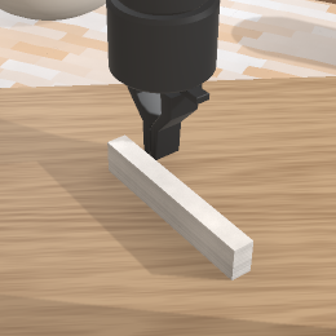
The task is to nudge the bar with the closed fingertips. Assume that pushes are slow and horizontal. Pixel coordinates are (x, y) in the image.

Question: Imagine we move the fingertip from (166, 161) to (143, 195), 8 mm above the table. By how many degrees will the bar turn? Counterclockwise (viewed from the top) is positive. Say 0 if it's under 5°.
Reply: 21
